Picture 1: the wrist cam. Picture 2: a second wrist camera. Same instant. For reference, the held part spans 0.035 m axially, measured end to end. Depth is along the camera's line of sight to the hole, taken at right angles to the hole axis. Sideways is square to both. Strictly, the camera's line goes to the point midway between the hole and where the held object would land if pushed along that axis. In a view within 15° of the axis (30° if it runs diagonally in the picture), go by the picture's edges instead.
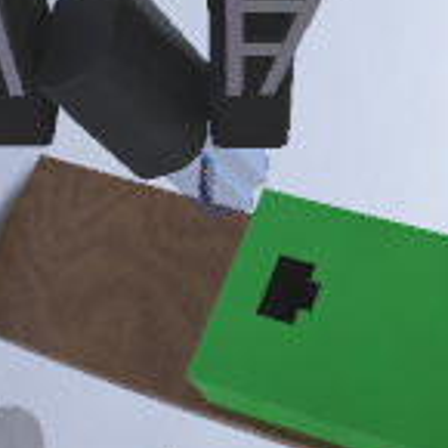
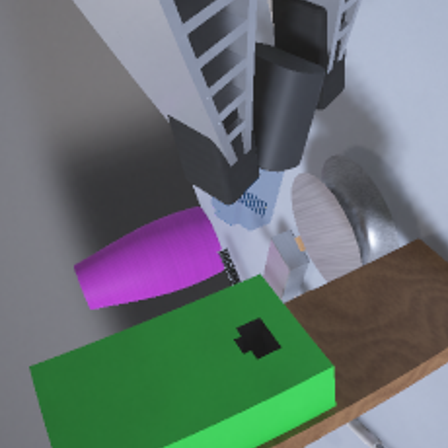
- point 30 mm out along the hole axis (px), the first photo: (254, 216)
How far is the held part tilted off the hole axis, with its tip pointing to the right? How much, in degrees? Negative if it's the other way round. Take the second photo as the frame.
-20
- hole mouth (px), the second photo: (258, 337)
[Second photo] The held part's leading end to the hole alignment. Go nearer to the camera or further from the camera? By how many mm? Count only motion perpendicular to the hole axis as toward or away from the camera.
0 mm
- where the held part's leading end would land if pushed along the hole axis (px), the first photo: (282, 288)
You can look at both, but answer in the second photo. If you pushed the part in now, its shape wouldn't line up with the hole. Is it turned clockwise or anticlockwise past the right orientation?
It's turned anticlockwise past it.
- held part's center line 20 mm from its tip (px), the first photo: (152, 98)
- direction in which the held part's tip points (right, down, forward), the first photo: [0.52, 0.56, 0.64]
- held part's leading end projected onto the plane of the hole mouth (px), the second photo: (260, 336)
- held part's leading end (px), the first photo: (235, 180)
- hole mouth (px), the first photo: (286, 289)
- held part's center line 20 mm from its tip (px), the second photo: (261, 129)
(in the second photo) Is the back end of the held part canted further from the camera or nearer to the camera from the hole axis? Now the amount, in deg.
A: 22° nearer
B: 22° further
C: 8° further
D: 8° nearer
C
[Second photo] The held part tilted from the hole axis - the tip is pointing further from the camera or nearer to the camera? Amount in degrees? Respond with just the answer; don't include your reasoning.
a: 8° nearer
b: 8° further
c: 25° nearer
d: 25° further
a
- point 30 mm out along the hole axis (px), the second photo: (243, 254)
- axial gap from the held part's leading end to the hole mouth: 41 mm
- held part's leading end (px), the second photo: (240, 214)
